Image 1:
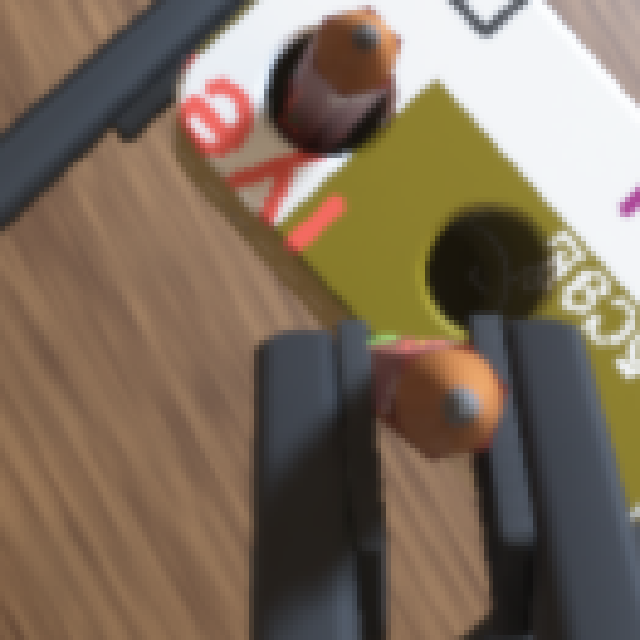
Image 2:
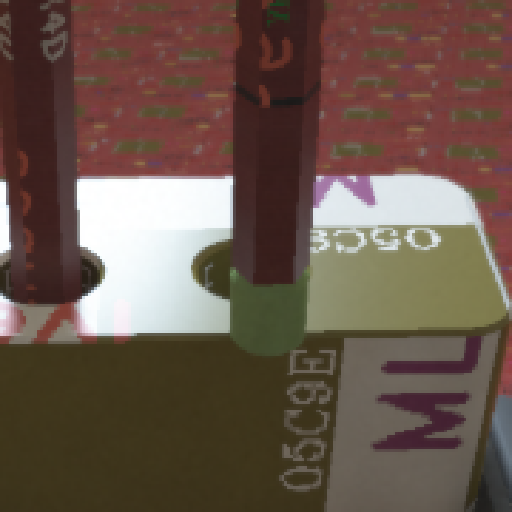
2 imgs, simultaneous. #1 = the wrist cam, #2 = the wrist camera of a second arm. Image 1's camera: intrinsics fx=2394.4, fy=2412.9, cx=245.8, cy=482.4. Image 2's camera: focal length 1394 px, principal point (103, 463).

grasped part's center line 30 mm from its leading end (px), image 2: (279, 43)

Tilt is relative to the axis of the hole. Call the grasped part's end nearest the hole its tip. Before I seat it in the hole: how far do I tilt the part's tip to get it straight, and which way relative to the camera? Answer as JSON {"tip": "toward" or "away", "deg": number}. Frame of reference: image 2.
{"tip": "toward", "deg": 2.0}

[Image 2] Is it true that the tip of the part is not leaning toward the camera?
Yes
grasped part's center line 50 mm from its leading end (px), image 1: (421, 391)
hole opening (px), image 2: (251, 268)
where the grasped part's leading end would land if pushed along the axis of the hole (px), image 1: (384, 376)
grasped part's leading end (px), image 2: (267, 340)
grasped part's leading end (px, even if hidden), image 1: (384, 376)
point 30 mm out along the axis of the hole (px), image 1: (540, 262)
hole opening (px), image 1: (487, 272)

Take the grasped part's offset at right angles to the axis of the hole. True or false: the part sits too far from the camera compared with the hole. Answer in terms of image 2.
False

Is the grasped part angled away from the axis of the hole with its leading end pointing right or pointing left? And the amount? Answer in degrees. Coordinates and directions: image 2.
right, 1.4°

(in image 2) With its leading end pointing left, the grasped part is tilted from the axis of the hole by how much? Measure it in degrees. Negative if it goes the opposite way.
-1.4
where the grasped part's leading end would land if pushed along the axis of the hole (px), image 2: (267, 342)

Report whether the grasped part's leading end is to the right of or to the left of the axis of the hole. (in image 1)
left

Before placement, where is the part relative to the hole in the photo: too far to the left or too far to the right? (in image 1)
It's too far to the left.
